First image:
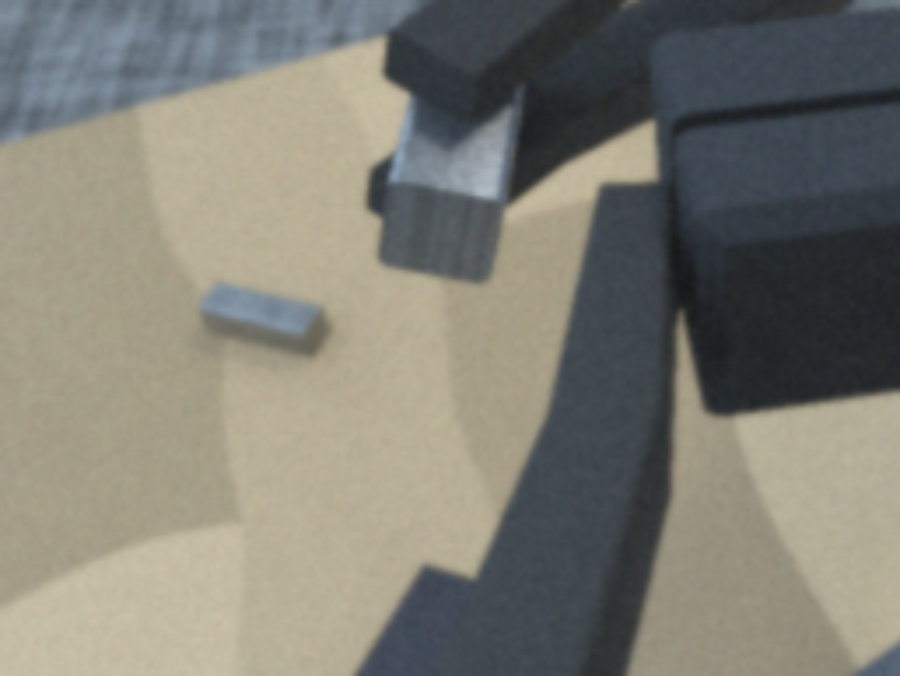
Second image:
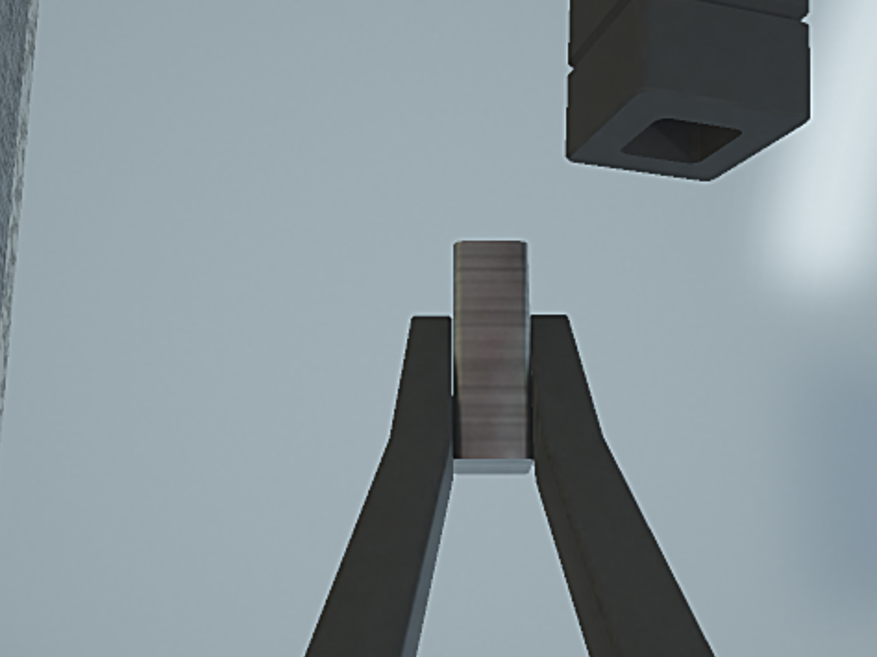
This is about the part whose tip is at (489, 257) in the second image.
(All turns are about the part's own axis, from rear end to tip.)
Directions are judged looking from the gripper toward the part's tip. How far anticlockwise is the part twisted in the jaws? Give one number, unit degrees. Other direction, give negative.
0

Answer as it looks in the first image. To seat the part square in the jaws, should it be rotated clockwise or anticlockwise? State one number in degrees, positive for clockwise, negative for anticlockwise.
0

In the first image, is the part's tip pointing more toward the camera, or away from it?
toward
